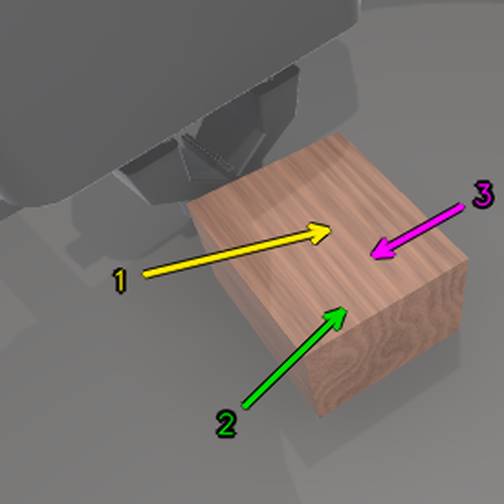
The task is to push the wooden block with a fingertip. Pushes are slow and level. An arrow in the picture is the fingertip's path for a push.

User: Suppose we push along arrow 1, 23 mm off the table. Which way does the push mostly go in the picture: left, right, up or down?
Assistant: right

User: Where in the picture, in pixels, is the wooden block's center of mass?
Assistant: [329, 269]

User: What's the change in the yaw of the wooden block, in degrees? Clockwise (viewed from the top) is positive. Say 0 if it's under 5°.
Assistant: 28
